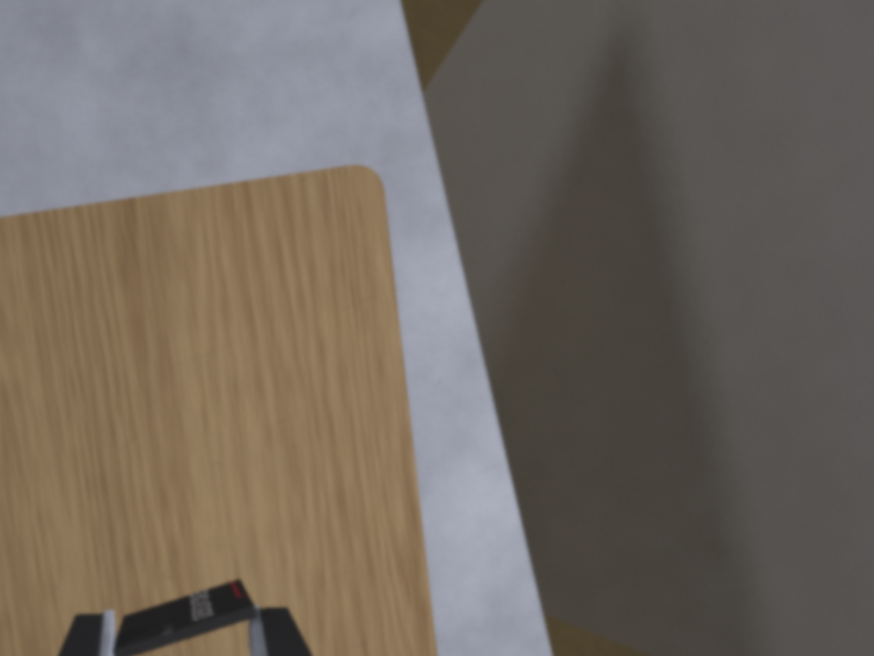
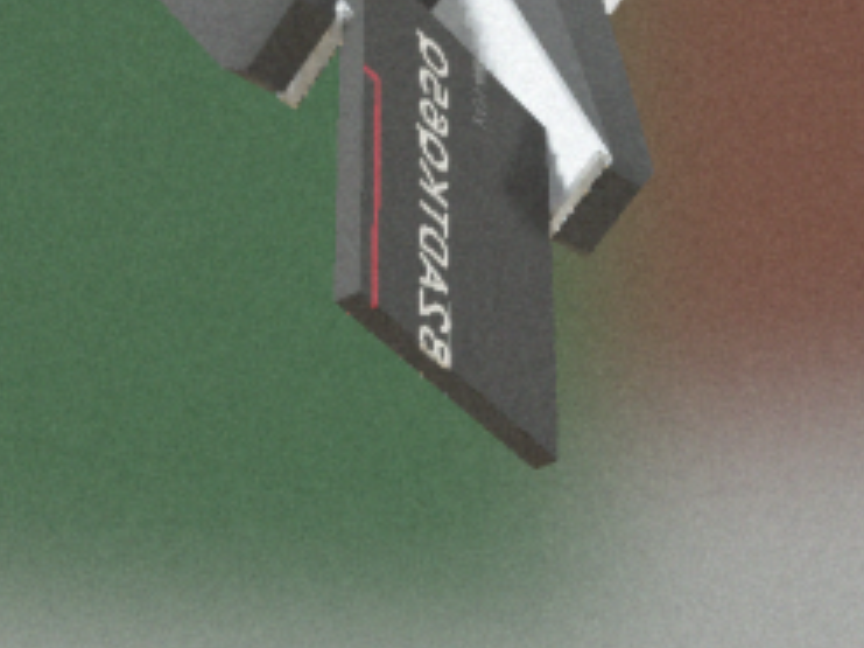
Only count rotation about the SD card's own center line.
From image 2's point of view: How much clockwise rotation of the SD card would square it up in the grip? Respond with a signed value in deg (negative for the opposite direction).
-16
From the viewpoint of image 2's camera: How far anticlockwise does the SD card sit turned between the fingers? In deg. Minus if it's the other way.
-16
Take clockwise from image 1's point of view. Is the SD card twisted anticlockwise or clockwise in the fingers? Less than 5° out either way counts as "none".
Anticlockwise
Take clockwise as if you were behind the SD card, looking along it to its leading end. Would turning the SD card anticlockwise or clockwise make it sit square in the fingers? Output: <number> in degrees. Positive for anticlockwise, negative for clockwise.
-16
